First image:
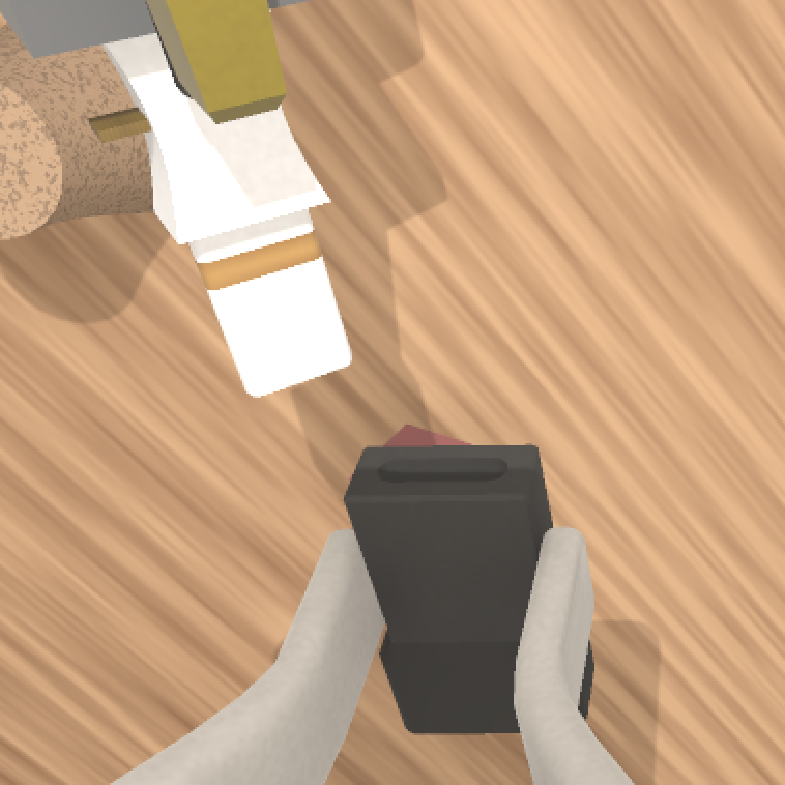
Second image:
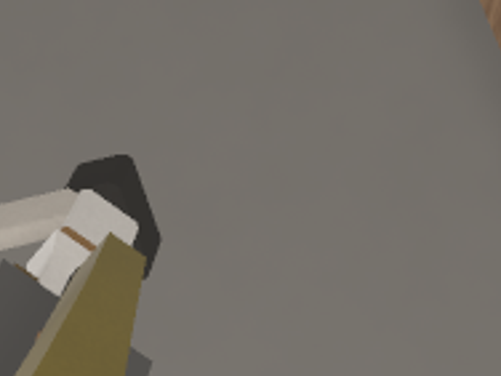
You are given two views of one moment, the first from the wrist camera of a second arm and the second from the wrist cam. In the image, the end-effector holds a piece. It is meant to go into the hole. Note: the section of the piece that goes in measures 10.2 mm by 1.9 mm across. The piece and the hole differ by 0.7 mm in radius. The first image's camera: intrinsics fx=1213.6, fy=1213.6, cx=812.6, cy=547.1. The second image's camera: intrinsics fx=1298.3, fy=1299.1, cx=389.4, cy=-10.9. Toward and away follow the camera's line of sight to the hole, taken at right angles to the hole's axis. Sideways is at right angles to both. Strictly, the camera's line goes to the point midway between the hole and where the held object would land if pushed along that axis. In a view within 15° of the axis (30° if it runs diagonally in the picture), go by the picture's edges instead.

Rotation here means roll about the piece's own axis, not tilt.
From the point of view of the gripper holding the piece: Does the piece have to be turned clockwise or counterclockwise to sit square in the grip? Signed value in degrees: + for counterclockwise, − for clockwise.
0

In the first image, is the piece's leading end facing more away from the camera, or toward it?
Away
